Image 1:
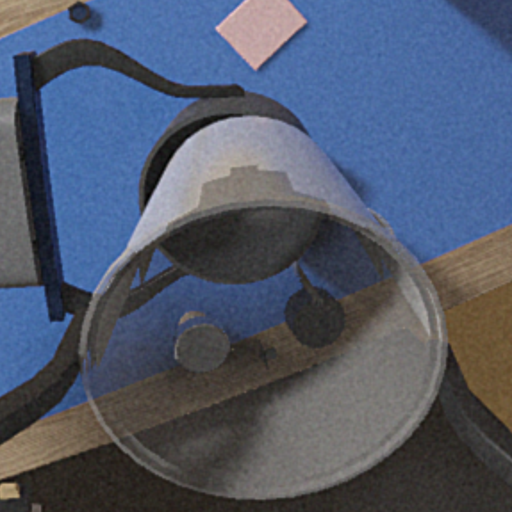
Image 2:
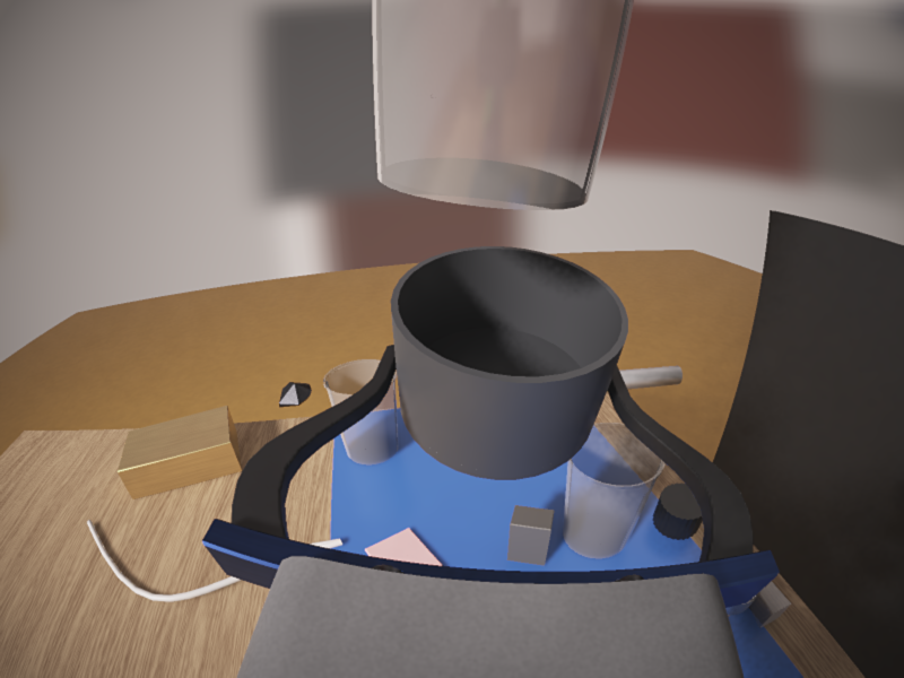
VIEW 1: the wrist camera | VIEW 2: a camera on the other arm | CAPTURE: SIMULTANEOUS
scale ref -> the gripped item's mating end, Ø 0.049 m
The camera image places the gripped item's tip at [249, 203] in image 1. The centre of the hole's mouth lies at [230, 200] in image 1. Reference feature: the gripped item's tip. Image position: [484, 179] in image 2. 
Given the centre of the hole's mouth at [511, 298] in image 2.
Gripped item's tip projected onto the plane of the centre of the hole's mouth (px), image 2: [477, 280]
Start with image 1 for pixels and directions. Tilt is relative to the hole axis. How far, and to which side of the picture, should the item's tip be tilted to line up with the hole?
4° to the right
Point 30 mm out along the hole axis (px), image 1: [223, 236]
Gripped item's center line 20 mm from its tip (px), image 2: [492, 95]
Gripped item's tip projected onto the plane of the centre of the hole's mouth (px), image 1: [252, 174]
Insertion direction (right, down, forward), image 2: [-0.03, 0.79, 0.61]
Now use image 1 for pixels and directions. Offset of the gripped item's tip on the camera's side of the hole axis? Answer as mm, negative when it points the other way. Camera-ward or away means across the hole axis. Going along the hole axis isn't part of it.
10
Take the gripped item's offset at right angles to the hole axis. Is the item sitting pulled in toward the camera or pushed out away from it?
Pulled in toward the camera, 10 mm.
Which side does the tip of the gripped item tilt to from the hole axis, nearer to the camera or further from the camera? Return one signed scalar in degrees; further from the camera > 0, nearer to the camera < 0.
-2
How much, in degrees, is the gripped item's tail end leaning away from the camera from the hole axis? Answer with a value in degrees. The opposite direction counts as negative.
2
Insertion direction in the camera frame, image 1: [0.09, -0.44, 0.89]
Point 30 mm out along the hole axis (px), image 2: [524, 181]
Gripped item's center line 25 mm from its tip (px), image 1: [253, 242]
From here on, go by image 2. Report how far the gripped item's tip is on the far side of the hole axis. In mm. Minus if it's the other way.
7
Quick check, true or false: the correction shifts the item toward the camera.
True
